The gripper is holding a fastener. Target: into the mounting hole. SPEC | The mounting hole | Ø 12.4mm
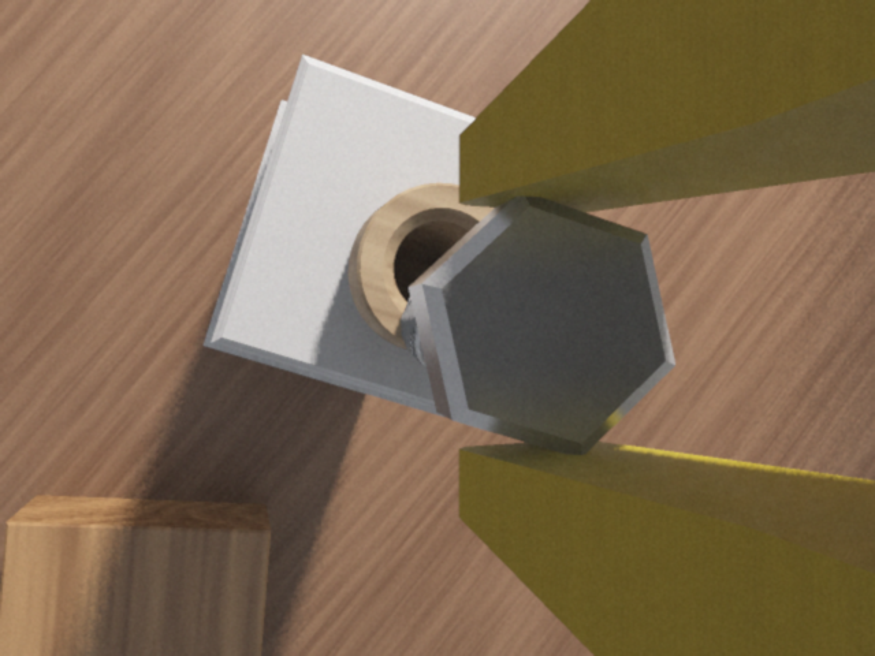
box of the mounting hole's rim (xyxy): [395, 219, 489, 316]
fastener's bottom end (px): (446, 325)
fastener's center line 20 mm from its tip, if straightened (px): (487, 325)
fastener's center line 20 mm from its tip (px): (479, 325)

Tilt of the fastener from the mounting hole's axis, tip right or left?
right

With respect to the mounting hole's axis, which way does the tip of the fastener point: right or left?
right
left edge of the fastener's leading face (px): (401, 325)

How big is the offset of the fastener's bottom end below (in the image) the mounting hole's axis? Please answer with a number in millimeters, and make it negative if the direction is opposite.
7
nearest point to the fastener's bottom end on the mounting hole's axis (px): (443, 268)
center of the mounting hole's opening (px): (443, 268)

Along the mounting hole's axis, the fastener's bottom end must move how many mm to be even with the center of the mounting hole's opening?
Hard to tell when looking along the axis: roughly 0 to 4 mm. A side view would help.
